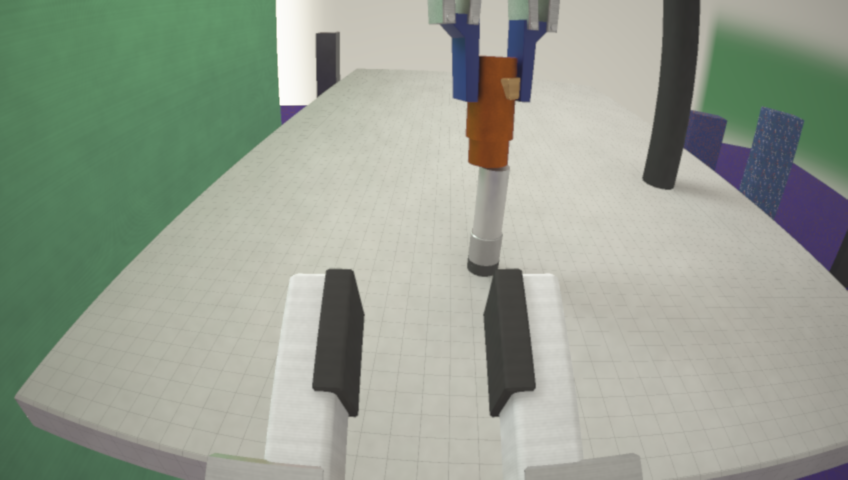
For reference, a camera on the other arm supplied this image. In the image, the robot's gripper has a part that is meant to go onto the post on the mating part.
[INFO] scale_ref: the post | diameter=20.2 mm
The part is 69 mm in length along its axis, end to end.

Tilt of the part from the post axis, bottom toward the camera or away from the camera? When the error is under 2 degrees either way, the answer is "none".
Toward
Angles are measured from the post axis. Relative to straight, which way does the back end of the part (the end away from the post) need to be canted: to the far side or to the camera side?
Camera side
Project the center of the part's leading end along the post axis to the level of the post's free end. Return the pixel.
[487, 164]
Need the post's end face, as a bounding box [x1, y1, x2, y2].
[479, 160, 510, 171]
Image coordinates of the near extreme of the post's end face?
[494, 171]
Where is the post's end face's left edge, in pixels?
[479, 164]
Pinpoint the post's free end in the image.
[494, 165]
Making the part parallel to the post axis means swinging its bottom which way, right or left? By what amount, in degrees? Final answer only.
Left, 2 degrees
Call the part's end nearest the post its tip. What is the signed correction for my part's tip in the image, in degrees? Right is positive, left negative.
-2°
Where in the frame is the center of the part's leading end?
[487, 162]
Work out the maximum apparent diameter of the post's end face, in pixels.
31 px
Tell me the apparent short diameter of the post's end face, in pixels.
10 px
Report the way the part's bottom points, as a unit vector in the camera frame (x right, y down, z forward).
[-0.02, 0.91, 0.41]
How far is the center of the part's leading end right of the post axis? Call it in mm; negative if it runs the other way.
-4.6
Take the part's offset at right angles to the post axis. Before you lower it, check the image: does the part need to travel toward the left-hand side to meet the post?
No
